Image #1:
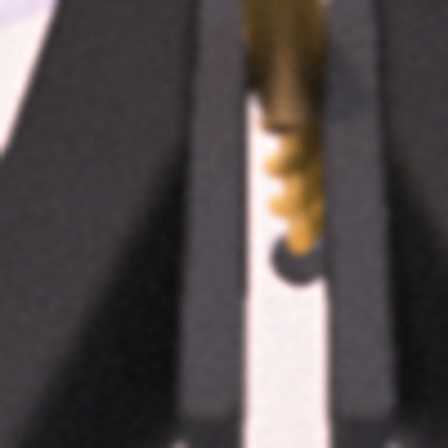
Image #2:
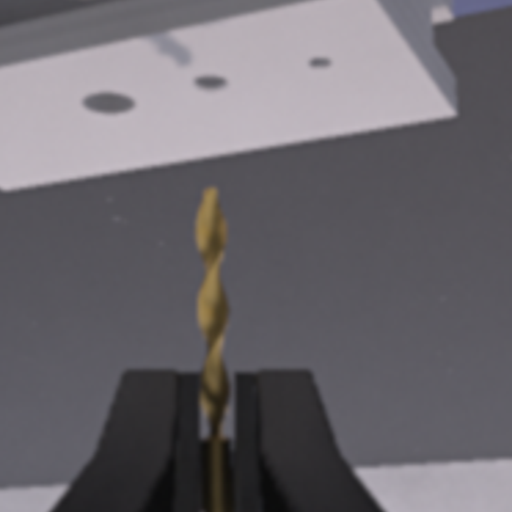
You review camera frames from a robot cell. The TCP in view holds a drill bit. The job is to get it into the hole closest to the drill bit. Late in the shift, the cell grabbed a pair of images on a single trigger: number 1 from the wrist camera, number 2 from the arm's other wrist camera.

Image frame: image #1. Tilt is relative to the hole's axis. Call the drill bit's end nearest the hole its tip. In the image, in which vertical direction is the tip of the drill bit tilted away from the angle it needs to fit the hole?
Down
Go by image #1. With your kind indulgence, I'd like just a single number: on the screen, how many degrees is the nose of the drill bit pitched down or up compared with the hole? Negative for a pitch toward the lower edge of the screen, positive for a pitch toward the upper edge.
-1.6°
